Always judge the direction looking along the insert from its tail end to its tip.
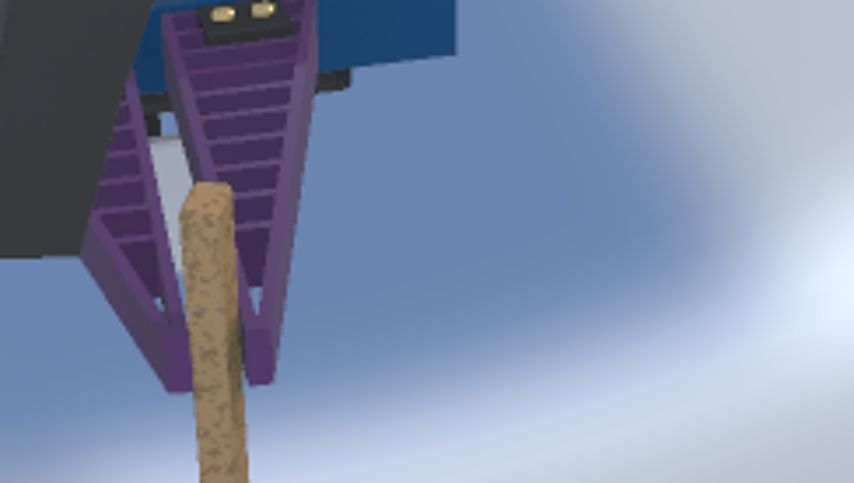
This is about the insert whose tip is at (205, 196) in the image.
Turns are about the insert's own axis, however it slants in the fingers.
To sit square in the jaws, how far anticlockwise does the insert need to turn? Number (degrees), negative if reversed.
-20
